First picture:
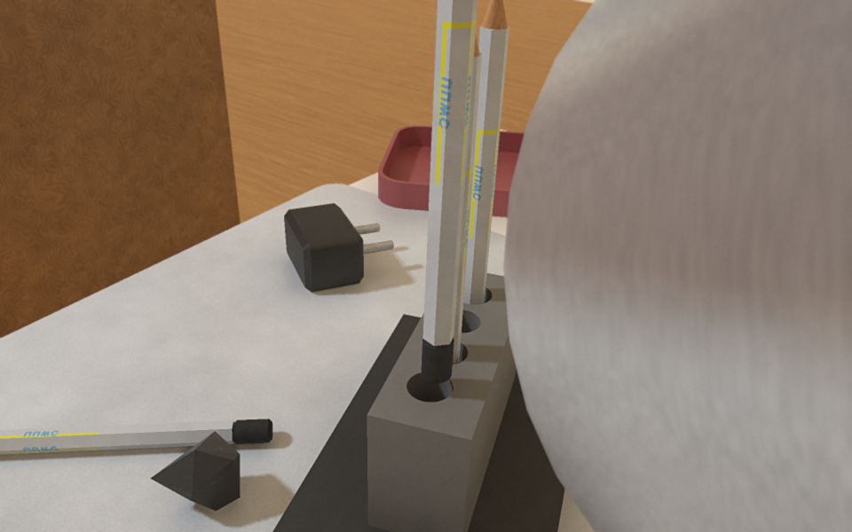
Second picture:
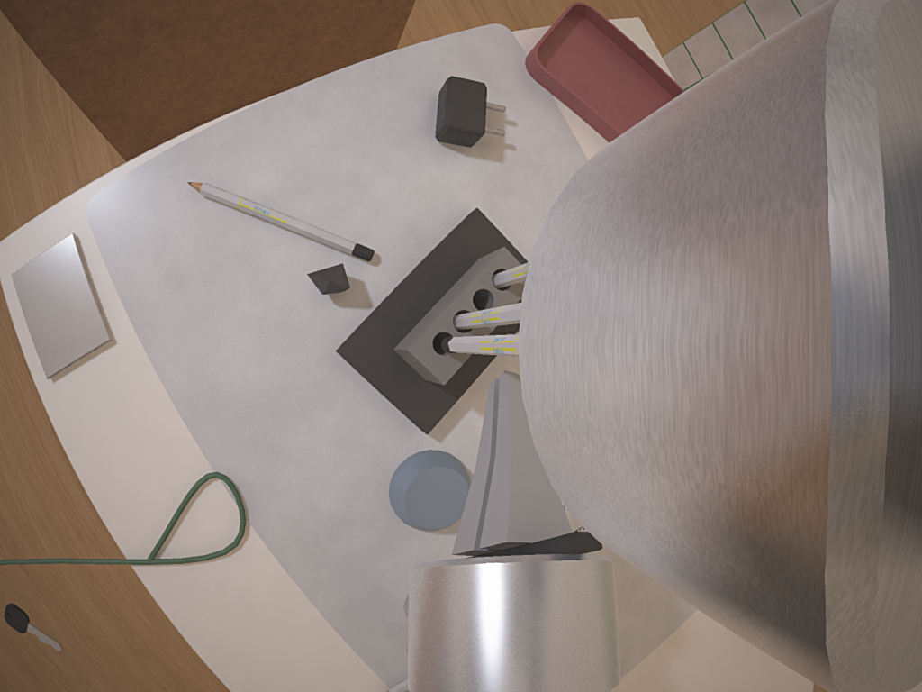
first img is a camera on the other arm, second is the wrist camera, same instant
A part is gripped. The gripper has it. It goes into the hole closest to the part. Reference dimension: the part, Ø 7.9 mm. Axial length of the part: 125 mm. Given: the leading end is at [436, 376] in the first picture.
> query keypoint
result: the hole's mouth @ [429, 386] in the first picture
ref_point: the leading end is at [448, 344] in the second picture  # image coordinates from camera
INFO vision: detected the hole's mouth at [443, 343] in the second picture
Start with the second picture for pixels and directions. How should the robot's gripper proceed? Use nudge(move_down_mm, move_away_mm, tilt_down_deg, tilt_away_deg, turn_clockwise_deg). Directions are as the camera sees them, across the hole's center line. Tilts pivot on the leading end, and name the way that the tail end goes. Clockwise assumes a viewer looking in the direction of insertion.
nudge(-0.7, -1.3, 0, 0, 0)

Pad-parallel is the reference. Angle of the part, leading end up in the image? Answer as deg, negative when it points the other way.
0
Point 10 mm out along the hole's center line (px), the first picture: [431, 355]
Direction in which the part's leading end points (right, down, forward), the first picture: [-0.04, 0.86, 0.51]
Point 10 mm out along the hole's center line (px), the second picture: [449, 343]
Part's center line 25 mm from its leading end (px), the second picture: [464, 345]
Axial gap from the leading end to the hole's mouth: 3.4 mm
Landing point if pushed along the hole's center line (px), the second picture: [446, 344]
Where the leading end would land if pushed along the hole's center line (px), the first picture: [435, 386]
